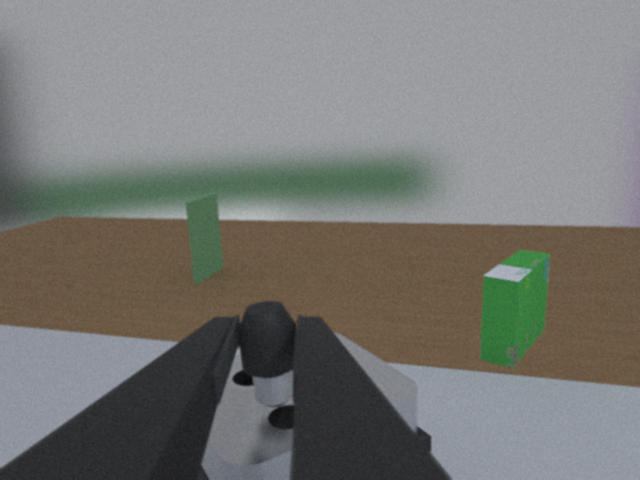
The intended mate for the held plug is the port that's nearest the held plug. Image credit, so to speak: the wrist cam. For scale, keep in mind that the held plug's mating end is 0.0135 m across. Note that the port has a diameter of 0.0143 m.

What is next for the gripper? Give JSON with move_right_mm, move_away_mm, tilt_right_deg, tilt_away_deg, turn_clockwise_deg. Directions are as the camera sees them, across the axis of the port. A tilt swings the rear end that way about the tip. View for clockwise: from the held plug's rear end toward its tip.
{"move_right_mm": 4.1, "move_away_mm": -3.8, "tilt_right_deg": 3, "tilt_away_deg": -1, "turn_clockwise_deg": 0}
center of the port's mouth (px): (288,416)
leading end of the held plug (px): (275,399)
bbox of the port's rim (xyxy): [267, 404, 308, 429]
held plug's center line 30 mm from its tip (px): (265,319)
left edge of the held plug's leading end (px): (261,401)
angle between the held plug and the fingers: 92°
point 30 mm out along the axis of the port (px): (283,336)
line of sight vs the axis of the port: 56°
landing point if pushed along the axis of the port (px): (276,411)
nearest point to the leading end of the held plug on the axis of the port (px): (287,404)
